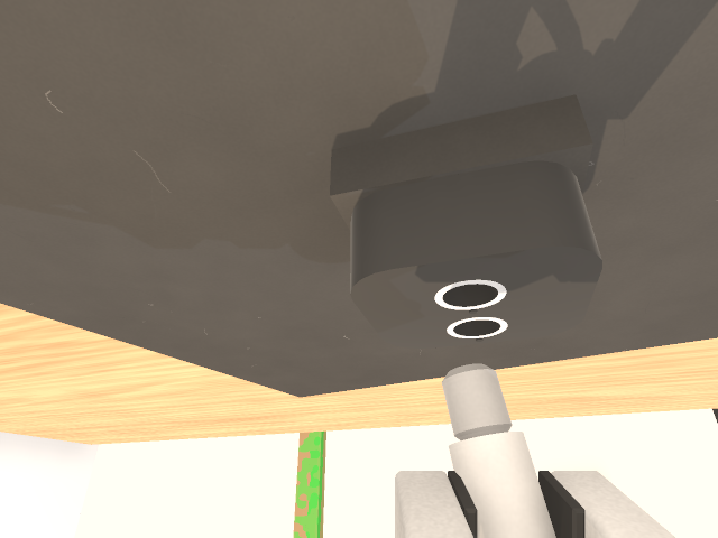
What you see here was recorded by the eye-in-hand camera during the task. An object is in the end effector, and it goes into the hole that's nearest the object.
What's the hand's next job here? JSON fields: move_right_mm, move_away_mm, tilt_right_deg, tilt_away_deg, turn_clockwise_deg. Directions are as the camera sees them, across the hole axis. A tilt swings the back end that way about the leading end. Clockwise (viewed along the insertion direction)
{"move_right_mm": 2.7, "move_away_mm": -1.8, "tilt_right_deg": -8, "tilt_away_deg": -1, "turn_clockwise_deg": 0}
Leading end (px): (466, 369)
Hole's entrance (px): (470, 295)
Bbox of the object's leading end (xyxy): [447, 363, 485, 375]
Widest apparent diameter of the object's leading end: 38 px
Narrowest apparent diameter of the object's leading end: 10 px
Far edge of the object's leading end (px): (467, 374)
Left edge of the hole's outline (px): (442, 298)
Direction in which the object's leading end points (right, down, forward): [-0.14, -0.86, 0.49]
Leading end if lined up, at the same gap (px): (479, 366)
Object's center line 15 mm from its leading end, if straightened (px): (475, 446)
